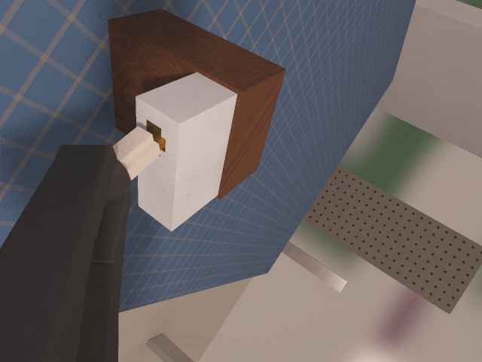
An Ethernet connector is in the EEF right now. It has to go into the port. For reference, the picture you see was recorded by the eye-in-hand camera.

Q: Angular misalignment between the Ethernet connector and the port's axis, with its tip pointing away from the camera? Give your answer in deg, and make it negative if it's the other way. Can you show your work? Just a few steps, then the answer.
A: If it were straight, the Ethernet connector would be seen about 57° from end-on
It's seen about 66° from end-on
Its rear end leans 66 - 57 = 9° farther from the camera, so its tip points closer to the camera
=> -9
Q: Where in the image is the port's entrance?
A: (153, 138)
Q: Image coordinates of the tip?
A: (148, 141)
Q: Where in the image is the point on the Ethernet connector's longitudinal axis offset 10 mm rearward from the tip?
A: (127, 159)
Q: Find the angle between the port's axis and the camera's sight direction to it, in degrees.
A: 57
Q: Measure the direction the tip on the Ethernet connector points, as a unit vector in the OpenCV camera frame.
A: [0.57, -0.65, 0.50]
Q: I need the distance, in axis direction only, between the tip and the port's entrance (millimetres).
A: 2.6
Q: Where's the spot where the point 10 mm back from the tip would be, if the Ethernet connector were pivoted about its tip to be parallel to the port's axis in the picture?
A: (125, 153)
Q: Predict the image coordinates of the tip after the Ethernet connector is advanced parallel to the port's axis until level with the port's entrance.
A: (154, 138)
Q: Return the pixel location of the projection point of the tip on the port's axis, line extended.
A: (148, 141)
